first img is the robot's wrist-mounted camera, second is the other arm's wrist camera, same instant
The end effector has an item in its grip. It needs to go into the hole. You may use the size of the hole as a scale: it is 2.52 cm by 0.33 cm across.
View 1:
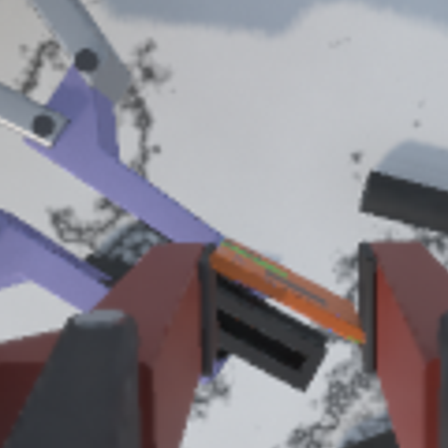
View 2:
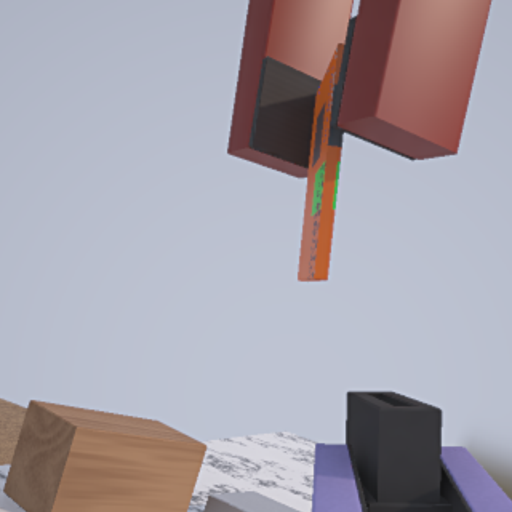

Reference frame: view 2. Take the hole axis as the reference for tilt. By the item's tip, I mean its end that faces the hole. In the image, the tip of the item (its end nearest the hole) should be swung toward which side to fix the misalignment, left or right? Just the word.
right
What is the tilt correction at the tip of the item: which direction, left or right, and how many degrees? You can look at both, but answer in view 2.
Right, 6°
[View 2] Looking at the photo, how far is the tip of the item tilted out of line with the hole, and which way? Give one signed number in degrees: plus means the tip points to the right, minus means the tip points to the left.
-6°
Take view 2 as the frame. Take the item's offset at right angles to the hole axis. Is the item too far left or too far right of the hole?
left
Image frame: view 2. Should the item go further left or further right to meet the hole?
right
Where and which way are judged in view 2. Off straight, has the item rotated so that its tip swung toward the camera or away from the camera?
Away from the camera
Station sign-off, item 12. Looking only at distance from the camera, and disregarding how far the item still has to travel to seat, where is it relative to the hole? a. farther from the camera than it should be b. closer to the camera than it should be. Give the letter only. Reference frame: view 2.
b
